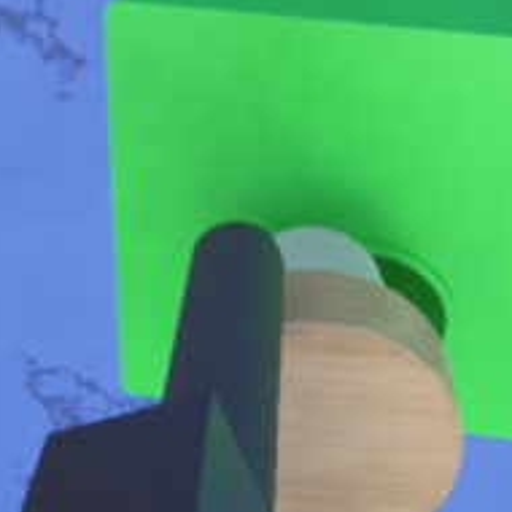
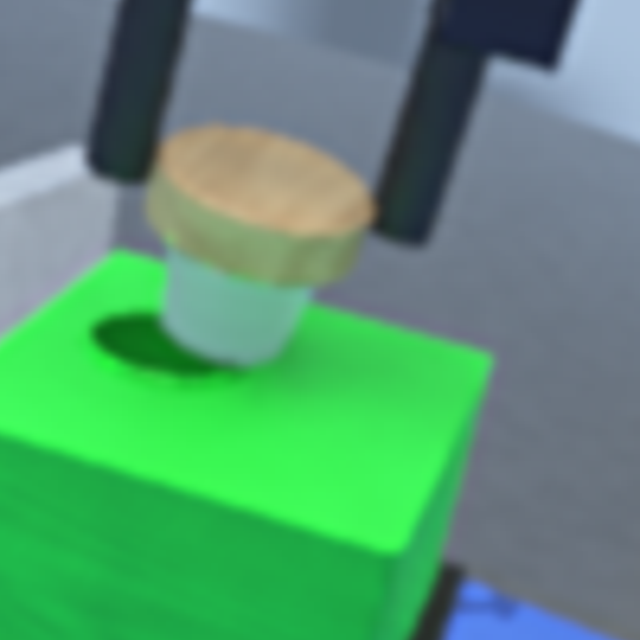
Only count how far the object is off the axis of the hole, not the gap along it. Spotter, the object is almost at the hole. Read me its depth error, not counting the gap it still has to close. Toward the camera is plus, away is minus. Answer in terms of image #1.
+8.3 mm

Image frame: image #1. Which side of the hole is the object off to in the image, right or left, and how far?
Left, 9.8 mm

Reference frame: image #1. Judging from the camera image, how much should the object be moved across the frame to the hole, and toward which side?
9.8 mm toward the right

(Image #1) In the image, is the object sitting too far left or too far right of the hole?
Left

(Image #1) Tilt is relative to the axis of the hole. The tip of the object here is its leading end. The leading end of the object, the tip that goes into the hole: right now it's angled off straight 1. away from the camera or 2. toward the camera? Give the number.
1

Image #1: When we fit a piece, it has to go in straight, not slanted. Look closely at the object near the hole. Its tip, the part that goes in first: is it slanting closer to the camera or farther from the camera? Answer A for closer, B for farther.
B

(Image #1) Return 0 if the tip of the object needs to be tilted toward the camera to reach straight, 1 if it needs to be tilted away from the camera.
0

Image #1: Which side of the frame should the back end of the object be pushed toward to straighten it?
Left
